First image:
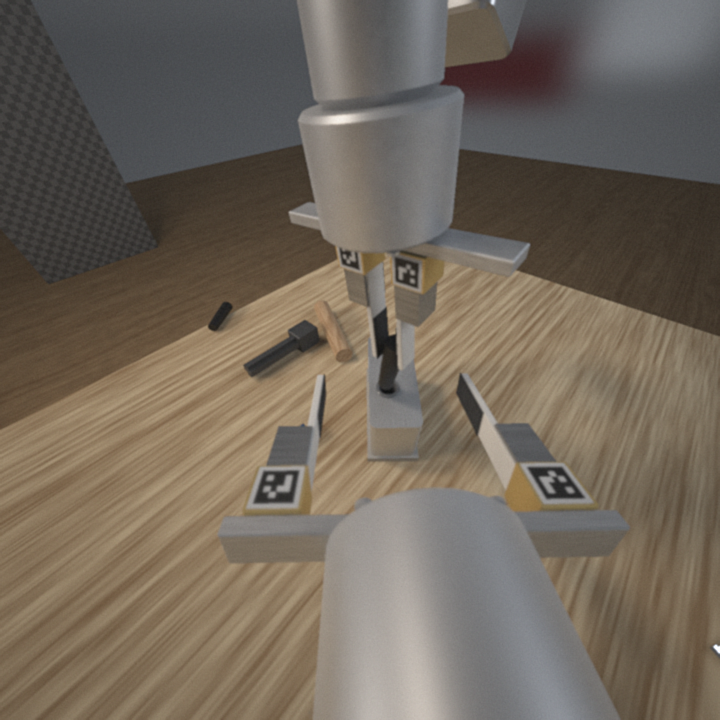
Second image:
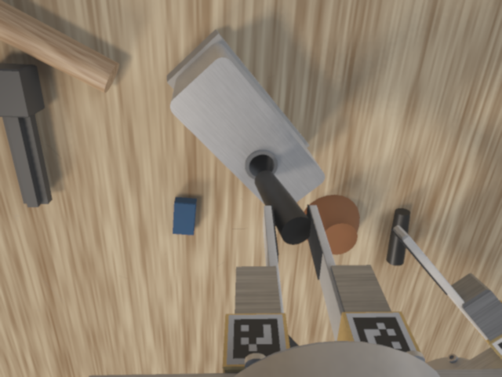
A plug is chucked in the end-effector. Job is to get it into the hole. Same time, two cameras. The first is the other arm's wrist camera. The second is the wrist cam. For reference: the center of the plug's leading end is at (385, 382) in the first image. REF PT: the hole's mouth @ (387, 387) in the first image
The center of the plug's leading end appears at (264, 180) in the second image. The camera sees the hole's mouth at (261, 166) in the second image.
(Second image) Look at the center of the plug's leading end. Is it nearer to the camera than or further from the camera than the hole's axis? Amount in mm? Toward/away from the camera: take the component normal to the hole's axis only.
further, 3.4 mm
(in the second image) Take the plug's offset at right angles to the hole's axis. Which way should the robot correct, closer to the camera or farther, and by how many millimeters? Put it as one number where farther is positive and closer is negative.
-3.4 mm
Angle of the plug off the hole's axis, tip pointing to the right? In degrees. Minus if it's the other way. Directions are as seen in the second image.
-7
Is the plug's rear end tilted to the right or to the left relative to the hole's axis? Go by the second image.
right
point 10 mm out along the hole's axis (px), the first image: (388, 379)
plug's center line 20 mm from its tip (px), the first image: (389, 367)
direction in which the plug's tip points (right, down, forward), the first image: [-0.07, 0.58, 0.81]
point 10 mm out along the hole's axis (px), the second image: (264, 174)
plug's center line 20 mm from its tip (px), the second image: (277, 199)
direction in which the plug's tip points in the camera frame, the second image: [-0.26, -0.47, 0.84]
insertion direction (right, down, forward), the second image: [-0.13, -0.49, 0.86]
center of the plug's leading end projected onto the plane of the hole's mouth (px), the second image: (261, 172)
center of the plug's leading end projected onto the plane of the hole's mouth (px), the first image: (385, 390)
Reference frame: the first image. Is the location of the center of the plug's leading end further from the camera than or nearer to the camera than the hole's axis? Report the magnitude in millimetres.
nearer, 3.1 mm
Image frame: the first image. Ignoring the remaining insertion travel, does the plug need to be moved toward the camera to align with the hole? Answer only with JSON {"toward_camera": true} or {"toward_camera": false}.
{"toward_camera": false}
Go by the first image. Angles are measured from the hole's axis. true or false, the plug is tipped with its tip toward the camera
false
